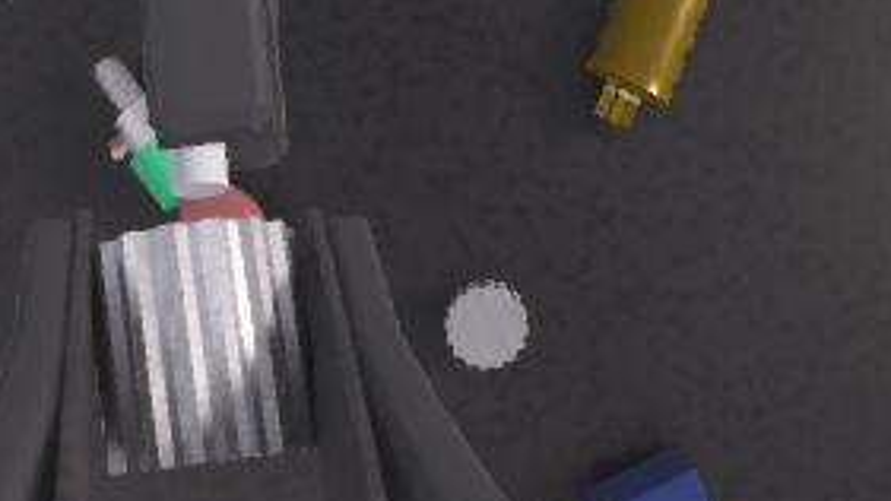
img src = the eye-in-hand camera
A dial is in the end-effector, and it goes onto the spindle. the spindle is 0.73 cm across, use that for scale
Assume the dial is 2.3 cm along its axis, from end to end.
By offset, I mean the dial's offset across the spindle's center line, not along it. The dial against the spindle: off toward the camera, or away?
toward the camera
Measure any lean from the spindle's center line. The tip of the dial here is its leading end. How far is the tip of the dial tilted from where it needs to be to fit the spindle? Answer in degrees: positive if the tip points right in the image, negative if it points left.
-4°
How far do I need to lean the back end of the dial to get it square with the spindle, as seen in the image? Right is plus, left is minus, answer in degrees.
-4°
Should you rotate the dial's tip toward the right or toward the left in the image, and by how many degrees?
Toward the right, 4°
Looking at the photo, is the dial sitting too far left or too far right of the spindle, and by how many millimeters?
Too far left, 2 mm
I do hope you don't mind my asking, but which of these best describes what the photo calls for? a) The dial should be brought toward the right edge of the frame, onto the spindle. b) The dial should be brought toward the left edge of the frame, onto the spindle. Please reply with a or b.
a
